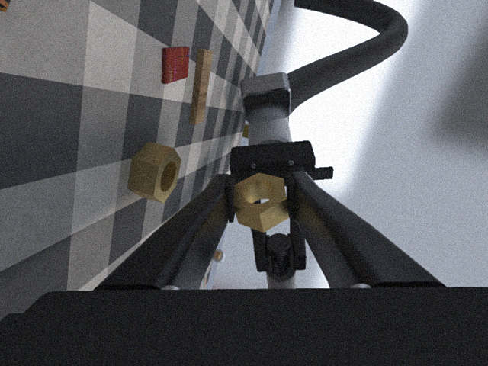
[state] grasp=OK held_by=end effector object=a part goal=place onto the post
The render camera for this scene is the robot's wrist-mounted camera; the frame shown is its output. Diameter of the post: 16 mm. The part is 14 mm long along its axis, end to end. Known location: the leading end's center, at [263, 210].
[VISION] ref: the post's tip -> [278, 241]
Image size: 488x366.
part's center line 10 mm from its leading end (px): [260, 196]
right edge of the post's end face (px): [289, 240]
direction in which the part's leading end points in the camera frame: [0.19, 0.75, 0.63]
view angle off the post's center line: 36.3 deg
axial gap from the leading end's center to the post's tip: 47 mm
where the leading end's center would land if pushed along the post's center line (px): [268, 260]
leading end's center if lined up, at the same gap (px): [275, 191]
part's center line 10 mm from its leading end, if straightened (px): [261, 196]
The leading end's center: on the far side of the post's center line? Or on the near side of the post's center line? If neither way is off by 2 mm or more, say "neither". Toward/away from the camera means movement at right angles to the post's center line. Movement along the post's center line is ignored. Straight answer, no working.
near side
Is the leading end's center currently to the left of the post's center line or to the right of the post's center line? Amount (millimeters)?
left, 8 mm
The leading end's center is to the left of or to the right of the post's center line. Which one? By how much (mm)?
left, 8 mm
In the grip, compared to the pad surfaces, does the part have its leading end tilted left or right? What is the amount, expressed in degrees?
right, 7.7 deg
